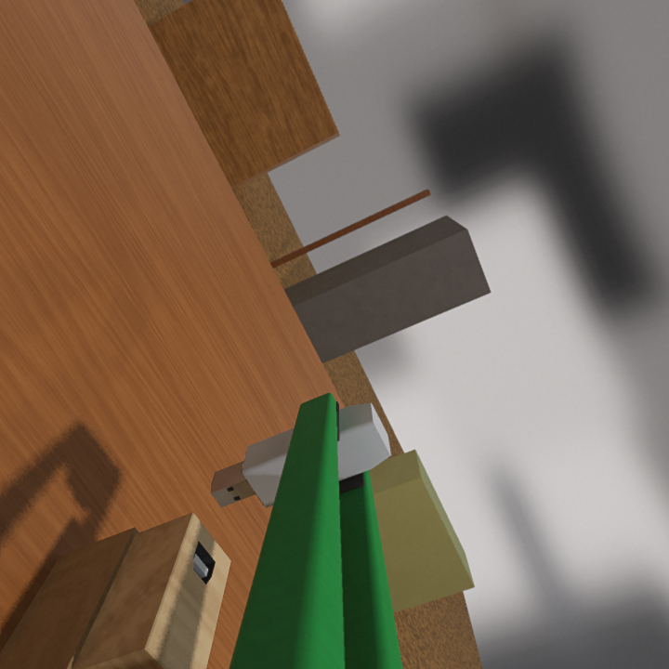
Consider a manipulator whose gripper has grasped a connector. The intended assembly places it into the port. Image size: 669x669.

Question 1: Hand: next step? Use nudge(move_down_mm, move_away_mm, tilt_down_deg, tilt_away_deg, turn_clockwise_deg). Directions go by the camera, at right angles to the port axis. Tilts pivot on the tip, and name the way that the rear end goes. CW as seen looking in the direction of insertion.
nudge(16.5, -6.1, 0, 0, 0)
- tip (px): (218, 491)
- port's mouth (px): (203, 564)
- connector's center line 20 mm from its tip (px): (281, 467)
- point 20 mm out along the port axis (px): (270, 540)
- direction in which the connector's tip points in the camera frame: [-0.90, 0.39, 0.18]
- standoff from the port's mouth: 6.2 mm
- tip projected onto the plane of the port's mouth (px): (199, 498)
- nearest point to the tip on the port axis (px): (224, 556)
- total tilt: 0.0°
